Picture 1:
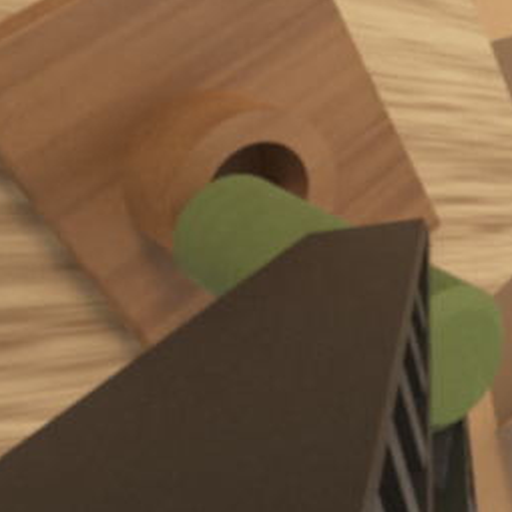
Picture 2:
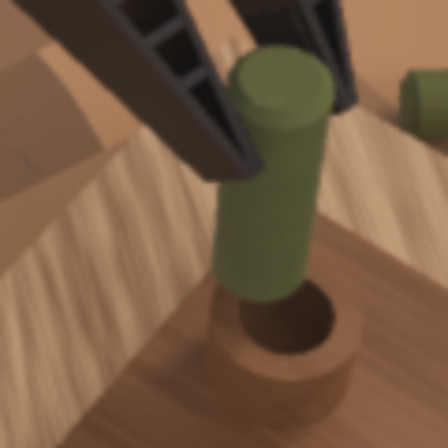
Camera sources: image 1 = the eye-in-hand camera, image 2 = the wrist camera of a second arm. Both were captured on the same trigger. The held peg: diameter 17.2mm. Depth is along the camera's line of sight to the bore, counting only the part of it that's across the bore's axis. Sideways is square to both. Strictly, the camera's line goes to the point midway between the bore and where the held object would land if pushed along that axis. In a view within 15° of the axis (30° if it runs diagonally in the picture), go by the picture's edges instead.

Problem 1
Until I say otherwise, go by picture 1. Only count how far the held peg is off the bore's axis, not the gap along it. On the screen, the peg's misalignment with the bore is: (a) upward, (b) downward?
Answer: (b) downward
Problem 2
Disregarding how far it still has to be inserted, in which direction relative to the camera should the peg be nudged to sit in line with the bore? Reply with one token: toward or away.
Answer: away
